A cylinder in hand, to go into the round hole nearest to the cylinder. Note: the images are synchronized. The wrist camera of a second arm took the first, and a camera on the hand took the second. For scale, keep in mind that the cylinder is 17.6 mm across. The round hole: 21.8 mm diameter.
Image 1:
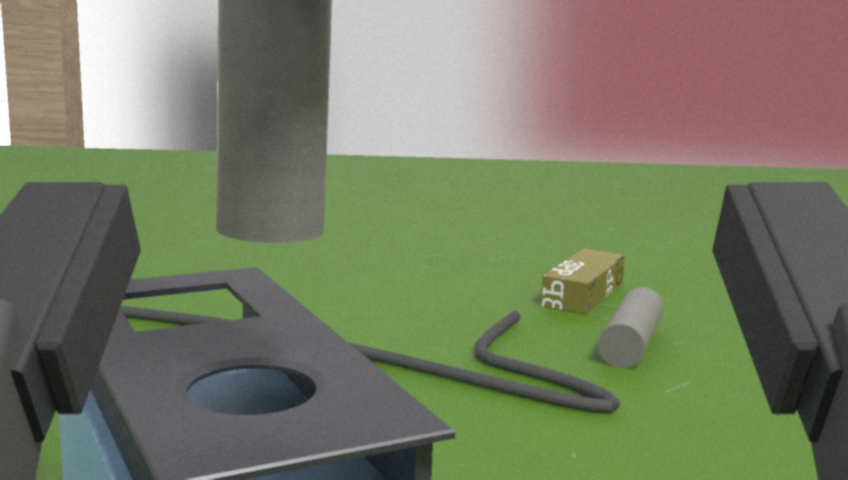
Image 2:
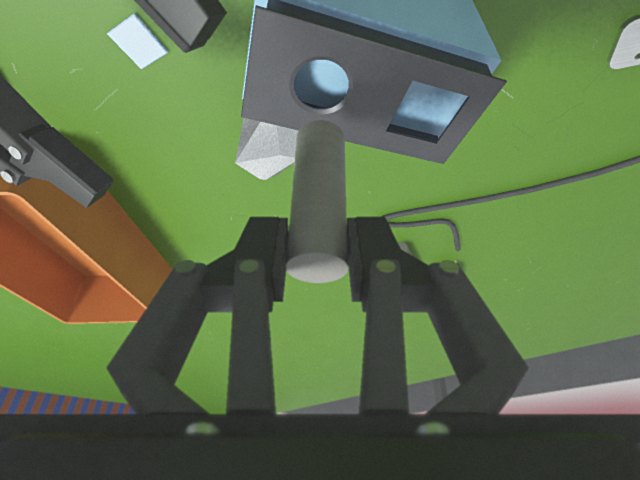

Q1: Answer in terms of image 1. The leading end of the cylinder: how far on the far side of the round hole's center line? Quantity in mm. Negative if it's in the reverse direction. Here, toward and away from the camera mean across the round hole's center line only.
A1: 2.1
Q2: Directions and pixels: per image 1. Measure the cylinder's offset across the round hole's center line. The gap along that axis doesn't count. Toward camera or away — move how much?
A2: 2.1 mm toward the camera.
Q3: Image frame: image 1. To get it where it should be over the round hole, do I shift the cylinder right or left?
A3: left
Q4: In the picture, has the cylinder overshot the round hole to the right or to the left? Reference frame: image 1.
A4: It has overshot to the right.
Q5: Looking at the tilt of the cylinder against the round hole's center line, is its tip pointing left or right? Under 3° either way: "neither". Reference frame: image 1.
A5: neither
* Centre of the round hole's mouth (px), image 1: (252, 384)
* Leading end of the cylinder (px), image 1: (270, 229)
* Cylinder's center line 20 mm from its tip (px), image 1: (273, 108)
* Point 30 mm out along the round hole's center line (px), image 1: (250, 211)
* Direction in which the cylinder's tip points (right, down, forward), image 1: [-0.06, 0.97, 0.25]
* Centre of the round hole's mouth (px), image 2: (321, 87)
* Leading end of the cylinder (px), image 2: (320, 139)
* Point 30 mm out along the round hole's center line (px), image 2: (320, 138)
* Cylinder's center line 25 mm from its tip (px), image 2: (319, 192)
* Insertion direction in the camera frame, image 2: [0.01, -0.83, 0.56]
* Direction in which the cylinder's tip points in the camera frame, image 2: [0.02, -0.84, 0.55]
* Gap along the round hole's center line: 26.4 mm
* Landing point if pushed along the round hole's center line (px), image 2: (321, 95)
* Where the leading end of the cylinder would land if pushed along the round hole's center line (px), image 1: (271, 378)
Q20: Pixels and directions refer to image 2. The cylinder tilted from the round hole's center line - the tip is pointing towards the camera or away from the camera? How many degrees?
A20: 1° towards
